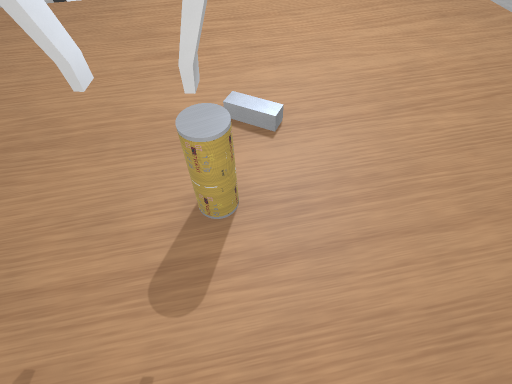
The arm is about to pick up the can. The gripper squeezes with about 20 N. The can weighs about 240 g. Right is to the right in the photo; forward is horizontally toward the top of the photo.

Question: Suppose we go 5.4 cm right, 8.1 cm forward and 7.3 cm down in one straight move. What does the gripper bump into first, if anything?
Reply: Nothing
